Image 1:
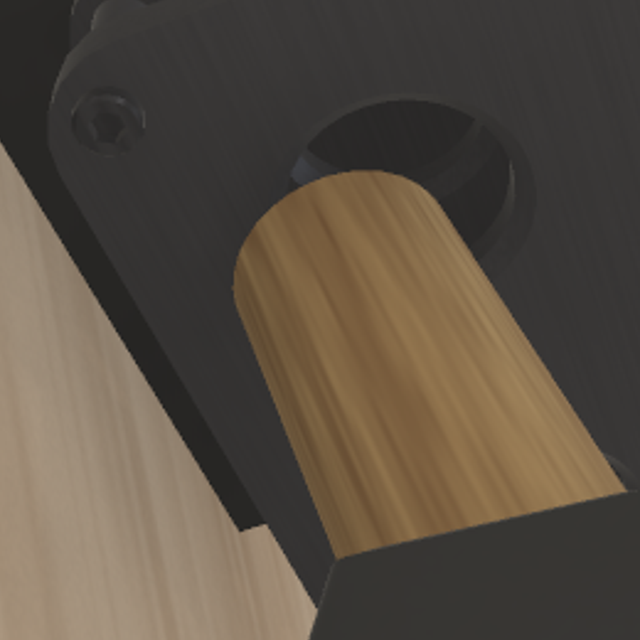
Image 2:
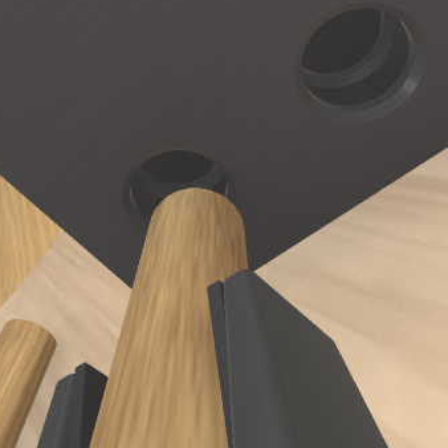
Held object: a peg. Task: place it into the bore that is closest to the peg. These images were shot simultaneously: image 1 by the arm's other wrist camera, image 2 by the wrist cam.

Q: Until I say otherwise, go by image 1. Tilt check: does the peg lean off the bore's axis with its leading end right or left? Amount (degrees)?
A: Left, 14°
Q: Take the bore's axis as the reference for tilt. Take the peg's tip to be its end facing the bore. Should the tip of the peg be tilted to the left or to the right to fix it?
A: The tip should be tilted to the right.
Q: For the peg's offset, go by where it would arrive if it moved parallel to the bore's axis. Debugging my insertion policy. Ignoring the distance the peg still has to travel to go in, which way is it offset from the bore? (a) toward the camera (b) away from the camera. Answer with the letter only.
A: b
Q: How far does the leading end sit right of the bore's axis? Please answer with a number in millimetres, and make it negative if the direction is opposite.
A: -5.0
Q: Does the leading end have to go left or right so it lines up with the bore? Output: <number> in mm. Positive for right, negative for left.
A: 5.0
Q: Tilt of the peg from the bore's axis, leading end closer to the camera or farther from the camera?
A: Closer
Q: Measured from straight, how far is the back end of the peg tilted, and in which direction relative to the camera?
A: 2°, away from the camera
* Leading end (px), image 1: [344, 267]
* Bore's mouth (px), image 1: [403, 209]
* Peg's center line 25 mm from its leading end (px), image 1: [466, 502]
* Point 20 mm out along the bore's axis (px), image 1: [432, 380]
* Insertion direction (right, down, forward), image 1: [-0.12, -0.55, 0.83]
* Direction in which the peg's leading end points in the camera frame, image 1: [-0.35, -0.52, 0.78]
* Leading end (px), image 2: [196, 233]
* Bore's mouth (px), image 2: [178, 197]
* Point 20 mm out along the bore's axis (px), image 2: [181, 268]
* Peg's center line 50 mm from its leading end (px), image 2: [179, 434]
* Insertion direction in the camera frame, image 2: [0.05, -0.46, 0.89]
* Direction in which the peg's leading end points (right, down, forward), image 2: [0.14, -0.25, 0.96]
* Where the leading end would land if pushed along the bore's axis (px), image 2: [195, 215]
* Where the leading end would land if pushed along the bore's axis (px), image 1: [340, 226]
